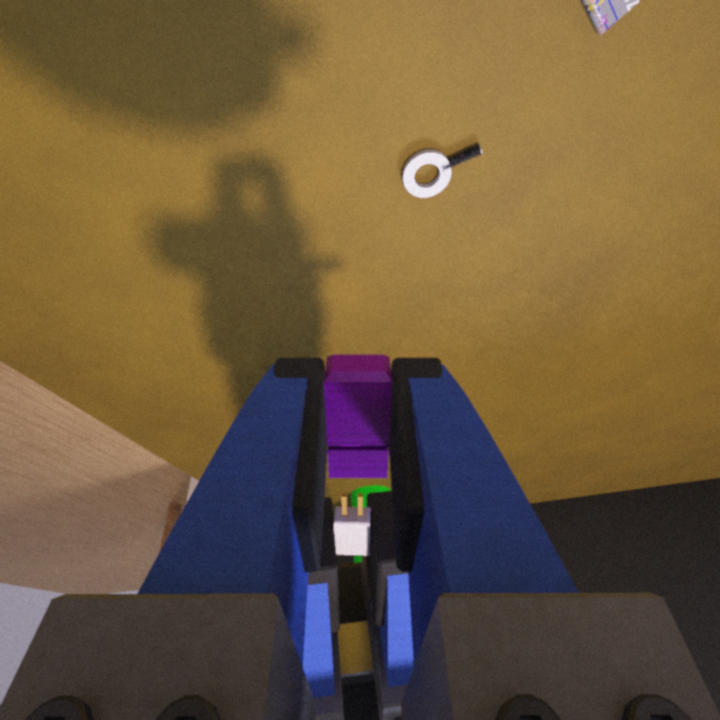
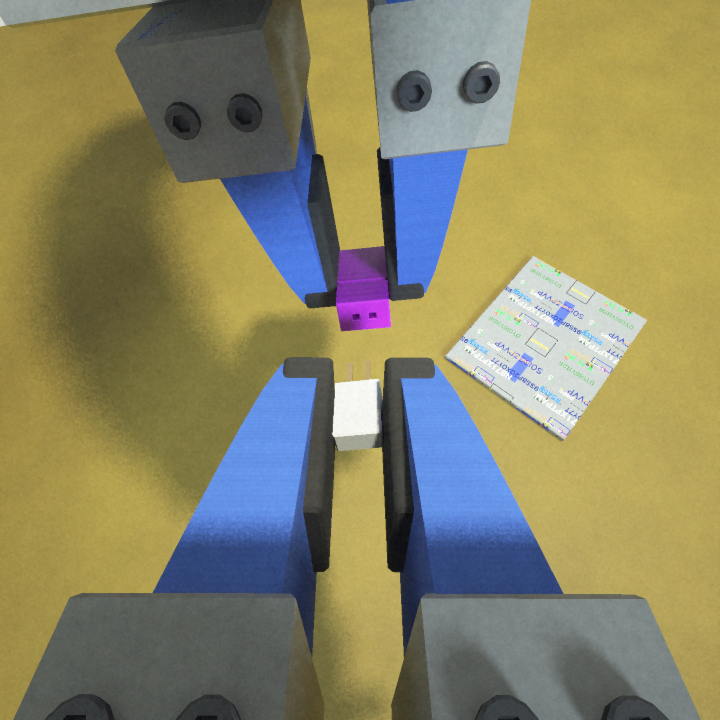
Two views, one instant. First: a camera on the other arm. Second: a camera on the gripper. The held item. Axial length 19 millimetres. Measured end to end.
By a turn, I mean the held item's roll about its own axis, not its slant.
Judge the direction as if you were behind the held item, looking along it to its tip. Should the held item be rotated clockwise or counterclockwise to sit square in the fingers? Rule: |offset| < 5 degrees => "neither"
Clockwise
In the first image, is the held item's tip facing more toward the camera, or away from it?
Toward
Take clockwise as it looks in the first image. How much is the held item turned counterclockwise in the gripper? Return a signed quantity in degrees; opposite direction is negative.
-8.4
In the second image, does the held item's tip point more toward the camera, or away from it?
Away
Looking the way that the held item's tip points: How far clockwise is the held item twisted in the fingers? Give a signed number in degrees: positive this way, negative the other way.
-8.4
